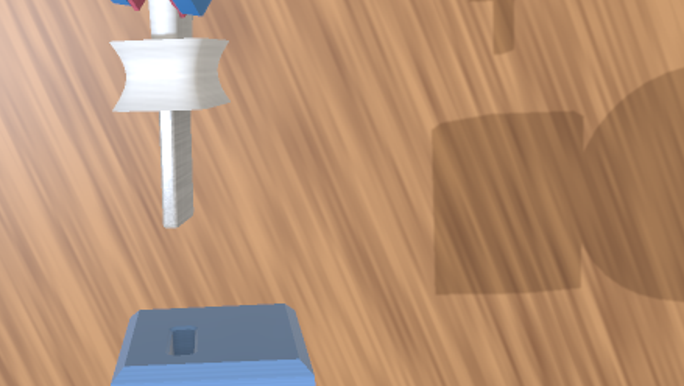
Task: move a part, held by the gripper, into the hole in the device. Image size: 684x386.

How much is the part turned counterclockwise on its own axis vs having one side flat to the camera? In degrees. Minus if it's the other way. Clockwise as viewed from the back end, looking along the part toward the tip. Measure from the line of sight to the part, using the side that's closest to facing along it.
-14
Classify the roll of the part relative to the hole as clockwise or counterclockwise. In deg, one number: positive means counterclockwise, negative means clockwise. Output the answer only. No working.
-12
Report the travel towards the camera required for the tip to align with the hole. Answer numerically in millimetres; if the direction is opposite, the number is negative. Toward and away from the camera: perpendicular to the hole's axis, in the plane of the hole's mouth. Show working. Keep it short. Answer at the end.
Tip at (179, 221), hole at (182, 339)
Gap along the axis ≈ 22.9 mm
Pushed straight in, it lands at (186, 344)
Its miss has a component of 4.8 px closer to the camera
Scale that way ≈ 1.84 px/mm
Offset = 4.8 / 1.84 = 2.6 mm
Answer: -2.6
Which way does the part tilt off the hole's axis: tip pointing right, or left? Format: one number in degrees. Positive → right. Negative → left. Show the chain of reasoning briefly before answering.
Tip at (179, 221)
30 mm back along its center line: (173, 48)
If it were straight, that would be at (168, 48)
The difference has a component of 4.3 px right
At about 5.87 px/mm, that's 4.3 / 5.87 = 0.7 mm
Its back end leans asin(0.7 / 30) = 1° that way, so its tip points left
Answer: -1
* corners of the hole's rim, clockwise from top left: (172, 327), (195, 326), (193, 353), (168, 354)
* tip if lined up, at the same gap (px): (175, 218)
